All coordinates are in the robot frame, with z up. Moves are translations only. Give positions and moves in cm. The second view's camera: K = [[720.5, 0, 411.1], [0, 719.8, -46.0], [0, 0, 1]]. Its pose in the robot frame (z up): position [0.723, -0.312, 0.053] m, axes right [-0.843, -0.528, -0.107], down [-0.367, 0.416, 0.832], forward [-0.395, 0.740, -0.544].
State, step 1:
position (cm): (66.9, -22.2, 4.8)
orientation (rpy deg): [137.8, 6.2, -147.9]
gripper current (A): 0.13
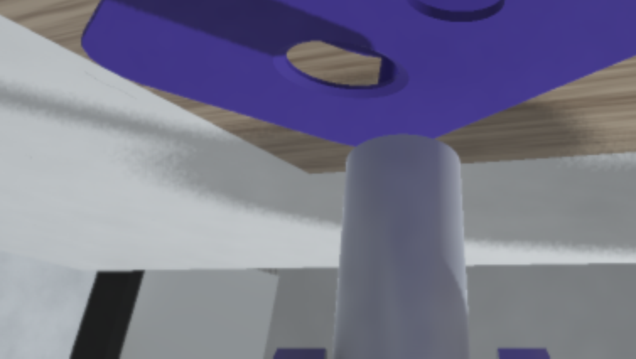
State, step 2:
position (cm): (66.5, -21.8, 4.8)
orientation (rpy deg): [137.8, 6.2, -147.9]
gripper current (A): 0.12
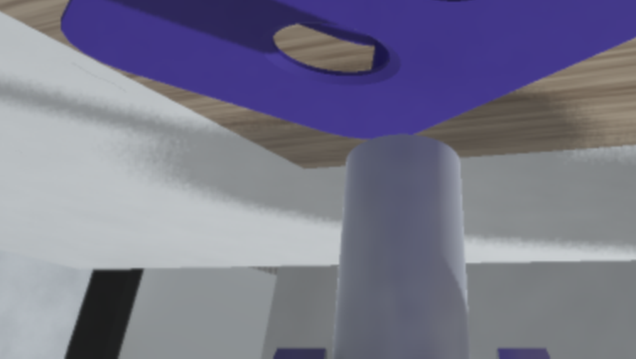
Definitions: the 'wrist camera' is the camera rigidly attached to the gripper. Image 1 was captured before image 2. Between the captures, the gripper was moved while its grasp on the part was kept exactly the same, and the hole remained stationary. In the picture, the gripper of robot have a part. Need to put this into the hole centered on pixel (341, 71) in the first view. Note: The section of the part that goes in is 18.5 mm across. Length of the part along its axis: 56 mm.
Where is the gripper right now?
(66.5, -21.8, 4.8)
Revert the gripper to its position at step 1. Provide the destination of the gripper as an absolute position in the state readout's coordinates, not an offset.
(66.9, -22.2, 4.8)
